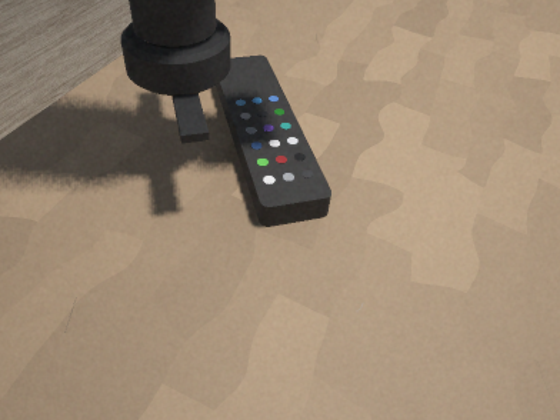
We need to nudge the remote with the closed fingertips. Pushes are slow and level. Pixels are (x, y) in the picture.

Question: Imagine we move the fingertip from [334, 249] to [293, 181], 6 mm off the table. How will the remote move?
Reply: It slides along with almost no turn.
